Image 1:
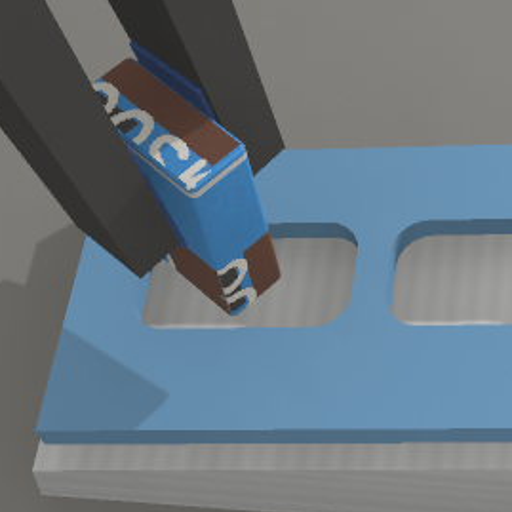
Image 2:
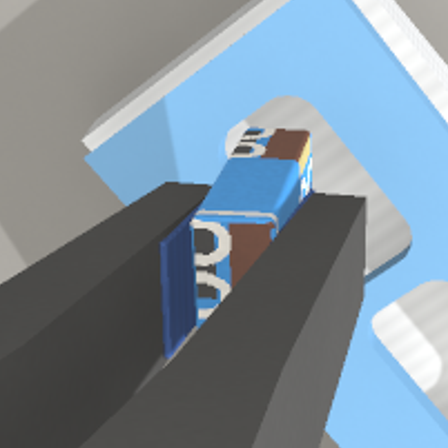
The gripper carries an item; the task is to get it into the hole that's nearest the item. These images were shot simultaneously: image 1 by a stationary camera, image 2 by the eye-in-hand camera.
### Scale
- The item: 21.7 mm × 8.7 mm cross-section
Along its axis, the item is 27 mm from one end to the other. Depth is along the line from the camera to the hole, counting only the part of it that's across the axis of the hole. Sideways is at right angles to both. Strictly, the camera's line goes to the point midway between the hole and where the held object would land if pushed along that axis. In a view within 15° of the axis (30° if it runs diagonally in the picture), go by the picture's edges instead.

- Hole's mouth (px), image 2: [315, 197]
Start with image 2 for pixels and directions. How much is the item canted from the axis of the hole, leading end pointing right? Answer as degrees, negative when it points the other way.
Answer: -4
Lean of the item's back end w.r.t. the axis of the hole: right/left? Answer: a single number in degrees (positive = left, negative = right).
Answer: -4
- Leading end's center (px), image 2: [280, 204]
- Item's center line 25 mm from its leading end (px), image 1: [163, 132]
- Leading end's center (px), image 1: [203, 251]
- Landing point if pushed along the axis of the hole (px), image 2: [292, 183]
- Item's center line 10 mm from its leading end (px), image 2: [266, 237]
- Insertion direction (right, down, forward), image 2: [0.05, -0.31, 0.95]
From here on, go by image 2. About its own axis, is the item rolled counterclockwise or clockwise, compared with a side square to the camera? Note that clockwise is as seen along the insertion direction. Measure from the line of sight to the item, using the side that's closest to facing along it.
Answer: Counterclockwise
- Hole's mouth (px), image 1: [246, 274]
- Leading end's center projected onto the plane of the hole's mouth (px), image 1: [219, 284]
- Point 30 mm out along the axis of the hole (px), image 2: [264, 294]
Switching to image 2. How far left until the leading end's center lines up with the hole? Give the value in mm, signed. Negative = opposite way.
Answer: -3.8
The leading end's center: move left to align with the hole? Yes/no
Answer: No
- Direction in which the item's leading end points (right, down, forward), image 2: [0.00, -0.36, 0.93]
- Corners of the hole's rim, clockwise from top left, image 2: [203, 149], [294, 82], [425, 244], [335, 304]
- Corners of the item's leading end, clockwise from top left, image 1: [125, 228], [175, 187], [284, 276], [233, 319]
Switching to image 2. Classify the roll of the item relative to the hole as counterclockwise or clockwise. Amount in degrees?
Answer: Clockwise, 39°
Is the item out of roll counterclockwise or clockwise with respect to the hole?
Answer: Clockwise
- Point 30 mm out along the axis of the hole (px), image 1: [184, 137]
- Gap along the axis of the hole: 7.7 mm
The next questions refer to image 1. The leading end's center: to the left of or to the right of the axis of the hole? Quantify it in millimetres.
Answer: Left, 3.7 mm
